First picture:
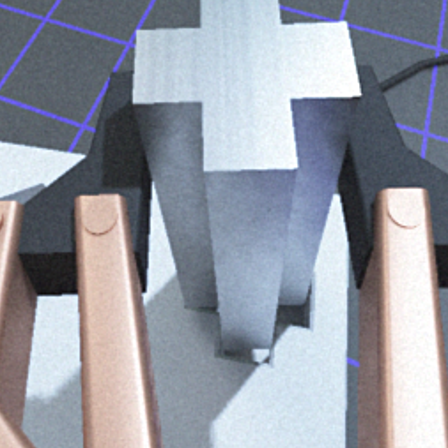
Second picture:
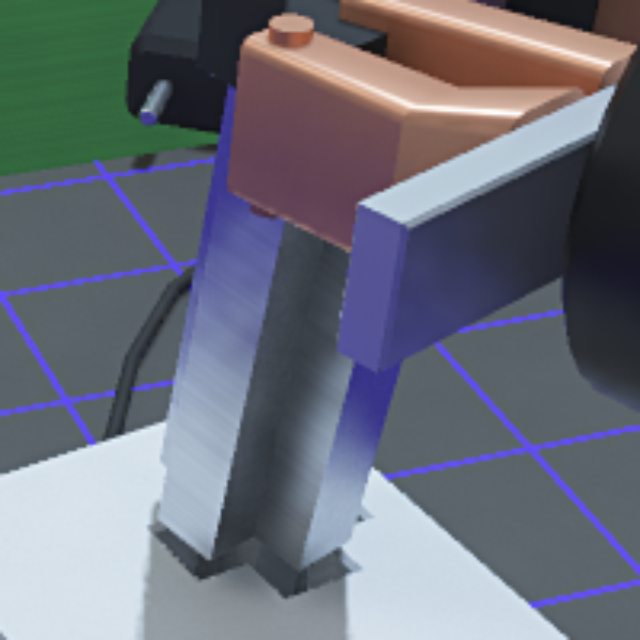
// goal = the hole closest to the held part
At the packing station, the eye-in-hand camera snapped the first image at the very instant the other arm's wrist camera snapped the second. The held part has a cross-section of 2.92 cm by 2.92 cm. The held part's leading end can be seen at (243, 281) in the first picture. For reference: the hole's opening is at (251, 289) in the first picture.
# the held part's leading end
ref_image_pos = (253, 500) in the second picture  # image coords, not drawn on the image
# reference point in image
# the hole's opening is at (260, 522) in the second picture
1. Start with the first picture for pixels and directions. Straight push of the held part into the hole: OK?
Not yet. Swing the held part's rear end 5° away from the camera, pivoting on its bottom. Turn it 11° clockwise, as seen from its rear end. Shift the held part 2.0 mm right. Then push it straight in.

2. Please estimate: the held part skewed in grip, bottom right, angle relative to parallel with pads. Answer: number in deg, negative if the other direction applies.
1

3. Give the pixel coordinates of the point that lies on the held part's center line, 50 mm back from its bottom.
(243, 211)

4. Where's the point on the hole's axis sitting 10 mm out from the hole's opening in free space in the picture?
(252, 275)

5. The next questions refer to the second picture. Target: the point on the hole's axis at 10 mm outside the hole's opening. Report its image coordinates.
(268, 470)

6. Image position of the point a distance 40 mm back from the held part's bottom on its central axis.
(303, 284)

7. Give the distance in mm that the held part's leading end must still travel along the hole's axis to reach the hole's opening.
5.0 mm

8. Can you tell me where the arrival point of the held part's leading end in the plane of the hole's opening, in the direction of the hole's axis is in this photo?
(249, 526)

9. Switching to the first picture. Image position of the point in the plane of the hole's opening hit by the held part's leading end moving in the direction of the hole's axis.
(243, 288)

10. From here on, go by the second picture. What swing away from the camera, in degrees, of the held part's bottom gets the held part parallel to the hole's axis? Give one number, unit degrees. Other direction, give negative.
-3
